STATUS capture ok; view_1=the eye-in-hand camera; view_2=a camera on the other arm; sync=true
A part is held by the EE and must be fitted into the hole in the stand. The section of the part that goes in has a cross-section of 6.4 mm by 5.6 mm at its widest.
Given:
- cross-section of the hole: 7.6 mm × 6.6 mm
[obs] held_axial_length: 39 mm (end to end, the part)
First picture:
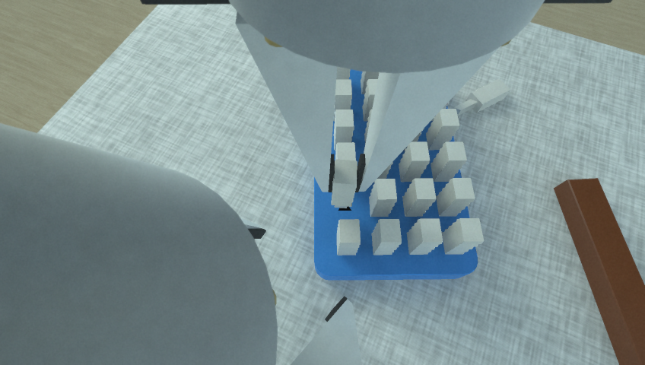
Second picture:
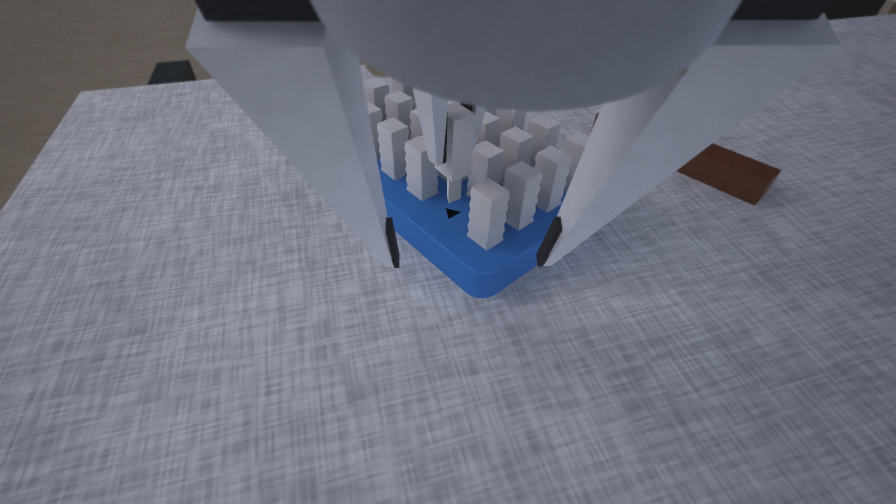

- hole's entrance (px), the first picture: [344, 206]
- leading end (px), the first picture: [340, 204]
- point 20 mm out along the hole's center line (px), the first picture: [347, 193]
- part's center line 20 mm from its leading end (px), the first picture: [342, 189]
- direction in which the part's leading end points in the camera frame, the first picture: [-0.01, 0.41, 0.91]
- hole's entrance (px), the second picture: [451, 212]
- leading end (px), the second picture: [451, 198]
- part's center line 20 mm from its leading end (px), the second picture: [453, 157]
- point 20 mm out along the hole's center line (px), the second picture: [453, 175]
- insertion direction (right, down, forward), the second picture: [-0.01, 0.71, 0.70]
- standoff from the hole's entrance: 11.0 mm
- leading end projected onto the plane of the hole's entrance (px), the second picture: [451, 218]
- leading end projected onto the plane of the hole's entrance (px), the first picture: [339, 211]
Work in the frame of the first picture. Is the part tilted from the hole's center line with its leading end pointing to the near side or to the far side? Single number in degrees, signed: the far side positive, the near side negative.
0
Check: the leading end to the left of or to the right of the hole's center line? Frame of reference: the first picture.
left
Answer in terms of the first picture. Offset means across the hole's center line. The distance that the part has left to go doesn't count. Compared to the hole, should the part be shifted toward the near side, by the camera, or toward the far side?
Toward the far side, 3.3 mm.
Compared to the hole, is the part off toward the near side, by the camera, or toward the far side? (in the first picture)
Toward the near side, 3.3 mm.
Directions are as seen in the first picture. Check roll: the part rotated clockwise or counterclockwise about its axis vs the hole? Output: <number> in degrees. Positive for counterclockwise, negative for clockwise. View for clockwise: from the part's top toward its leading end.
-5
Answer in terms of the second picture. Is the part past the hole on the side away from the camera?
No
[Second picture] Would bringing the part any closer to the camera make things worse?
Yes
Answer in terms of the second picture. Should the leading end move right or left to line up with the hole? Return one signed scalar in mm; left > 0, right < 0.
-0.2
